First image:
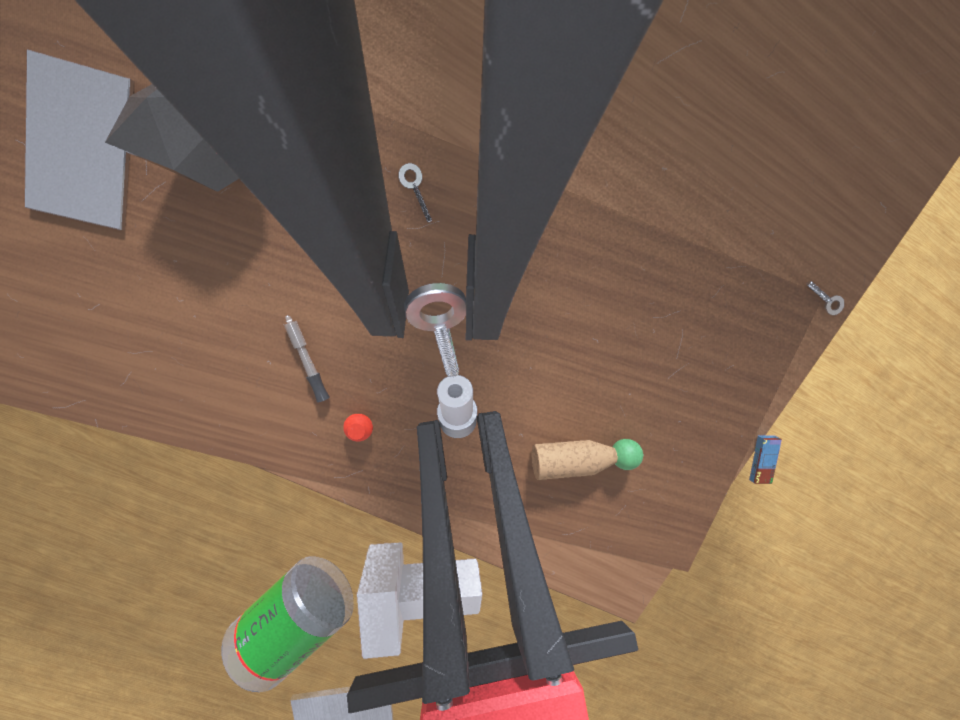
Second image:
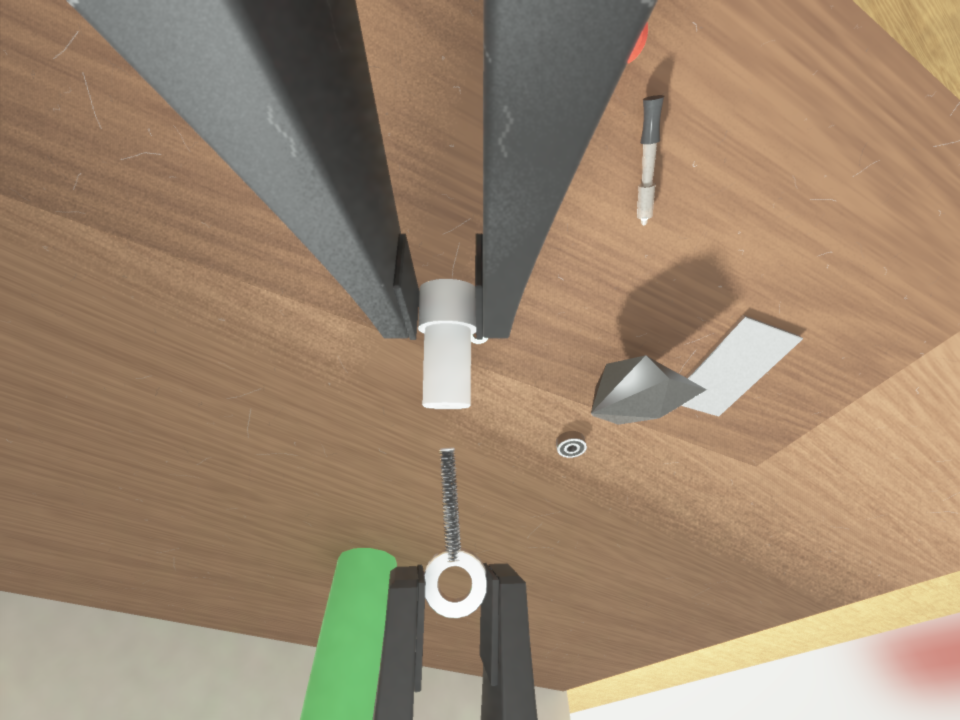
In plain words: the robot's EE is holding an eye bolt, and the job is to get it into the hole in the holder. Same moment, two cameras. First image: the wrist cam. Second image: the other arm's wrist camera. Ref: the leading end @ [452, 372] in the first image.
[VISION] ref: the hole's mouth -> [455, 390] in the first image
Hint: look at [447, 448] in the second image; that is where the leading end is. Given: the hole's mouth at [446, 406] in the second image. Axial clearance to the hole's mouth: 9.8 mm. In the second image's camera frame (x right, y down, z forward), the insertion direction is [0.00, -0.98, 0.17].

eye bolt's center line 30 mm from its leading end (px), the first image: [436, 310]
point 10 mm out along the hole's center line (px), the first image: [453, 377]
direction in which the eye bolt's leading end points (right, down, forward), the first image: [0.06, 0.49, 0.87]
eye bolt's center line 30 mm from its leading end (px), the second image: [454, 578]
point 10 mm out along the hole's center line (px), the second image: [446, 449]
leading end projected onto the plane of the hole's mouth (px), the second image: [447, 407]
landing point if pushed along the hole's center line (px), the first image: [454, 385]
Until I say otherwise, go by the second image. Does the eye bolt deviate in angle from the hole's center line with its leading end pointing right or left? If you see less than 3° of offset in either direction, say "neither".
left
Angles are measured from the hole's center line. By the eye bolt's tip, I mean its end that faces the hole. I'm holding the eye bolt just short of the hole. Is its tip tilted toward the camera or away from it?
Toward the camera.
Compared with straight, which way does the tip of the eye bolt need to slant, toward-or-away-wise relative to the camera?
Away from the camera
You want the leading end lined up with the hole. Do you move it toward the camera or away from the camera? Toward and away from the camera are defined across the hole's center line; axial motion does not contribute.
toward
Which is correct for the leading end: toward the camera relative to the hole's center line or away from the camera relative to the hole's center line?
away
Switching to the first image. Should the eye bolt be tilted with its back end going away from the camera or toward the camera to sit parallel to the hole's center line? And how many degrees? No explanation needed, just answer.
toward, 4°
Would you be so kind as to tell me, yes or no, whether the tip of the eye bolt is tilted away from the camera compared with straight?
No
